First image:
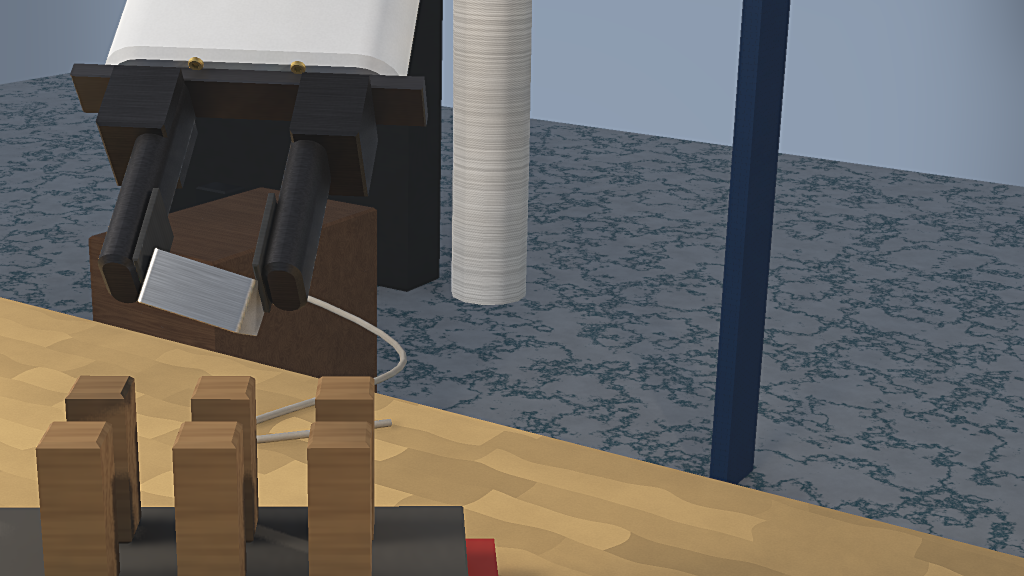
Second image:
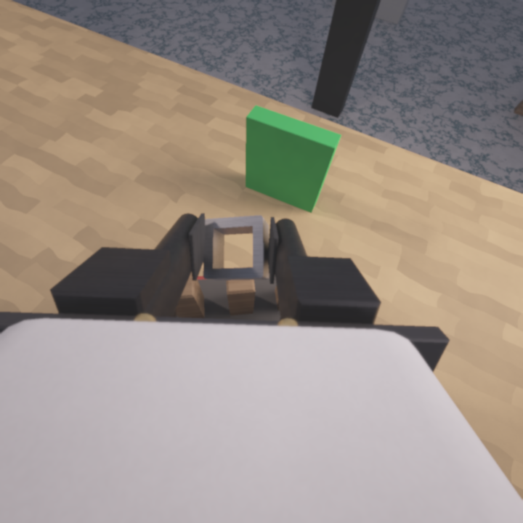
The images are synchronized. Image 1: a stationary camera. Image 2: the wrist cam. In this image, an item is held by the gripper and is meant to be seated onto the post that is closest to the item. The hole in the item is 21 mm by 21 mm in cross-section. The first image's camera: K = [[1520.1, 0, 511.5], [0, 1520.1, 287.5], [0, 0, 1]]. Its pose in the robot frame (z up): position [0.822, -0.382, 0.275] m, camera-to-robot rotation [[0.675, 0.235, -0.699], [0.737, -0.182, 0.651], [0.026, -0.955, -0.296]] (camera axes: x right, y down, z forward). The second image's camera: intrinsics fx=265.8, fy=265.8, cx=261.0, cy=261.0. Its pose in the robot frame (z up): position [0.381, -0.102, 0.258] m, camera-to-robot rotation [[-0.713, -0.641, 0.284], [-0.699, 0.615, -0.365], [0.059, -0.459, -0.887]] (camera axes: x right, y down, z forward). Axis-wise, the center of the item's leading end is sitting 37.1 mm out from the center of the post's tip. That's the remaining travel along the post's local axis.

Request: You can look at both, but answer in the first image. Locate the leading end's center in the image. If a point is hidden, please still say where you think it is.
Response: (198, 319)

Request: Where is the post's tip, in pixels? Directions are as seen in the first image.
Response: (207, 431)

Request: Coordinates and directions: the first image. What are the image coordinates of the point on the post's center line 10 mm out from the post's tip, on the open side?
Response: (206, 401)

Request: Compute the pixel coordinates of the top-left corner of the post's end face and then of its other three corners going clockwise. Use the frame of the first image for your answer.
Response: (185, 421), (237, 421), (231, 441), (177, 441)

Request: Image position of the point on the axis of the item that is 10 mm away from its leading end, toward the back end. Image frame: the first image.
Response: (209, 288)

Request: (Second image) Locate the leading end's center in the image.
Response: (241, 252)

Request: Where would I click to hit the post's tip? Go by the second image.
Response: (240, 279)

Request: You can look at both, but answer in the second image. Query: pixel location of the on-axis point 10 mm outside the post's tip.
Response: (239, 273)

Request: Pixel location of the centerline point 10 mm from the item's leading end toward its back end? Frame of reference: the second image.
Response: (236, 249)

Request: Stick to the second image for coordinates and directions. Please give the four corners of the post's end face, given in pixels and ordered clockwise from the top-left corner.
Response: (227, 269), (250, 267), (252, 289), (228, 291)

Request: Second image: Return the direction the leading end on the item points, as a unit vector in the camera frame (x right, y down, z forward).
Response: [0.20, 0.12, 0.97]

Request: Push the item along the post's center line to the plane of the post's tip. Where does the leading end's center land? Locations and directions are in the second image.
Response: (242, 278)

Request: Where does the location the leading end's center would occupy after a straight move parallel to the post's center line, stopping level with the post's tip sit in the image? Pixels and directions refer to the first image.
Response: (203, 432)

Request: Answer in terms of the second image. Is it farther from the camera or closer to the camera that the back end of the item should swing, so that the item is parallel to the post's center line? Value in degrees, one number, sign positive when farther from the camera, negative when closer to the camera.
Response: 20

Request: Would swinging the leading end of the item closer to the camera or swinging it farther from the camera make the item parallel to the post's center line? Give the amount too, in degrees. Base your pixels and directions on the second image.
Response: 20° closer

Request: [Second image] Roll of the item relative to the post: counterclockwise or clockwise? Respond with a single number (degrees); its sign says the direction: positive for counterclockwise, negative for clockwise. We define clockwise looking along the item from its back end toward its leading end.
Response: -8

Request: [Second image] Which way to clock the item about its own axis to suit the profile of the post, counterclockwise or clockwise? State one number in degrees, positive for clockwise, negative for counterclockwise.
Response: -8

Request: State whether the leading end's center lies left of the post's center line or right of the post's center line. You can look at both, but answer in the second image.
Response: right

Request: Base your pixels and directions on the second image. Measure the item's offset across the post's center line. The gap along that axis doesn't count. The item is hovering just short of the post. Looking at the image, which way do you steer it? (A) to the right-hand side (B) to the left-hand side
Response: B

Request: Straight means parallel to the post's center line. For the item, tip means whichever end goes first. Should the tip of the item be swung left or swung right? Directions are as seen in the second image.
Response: It should be swung left.
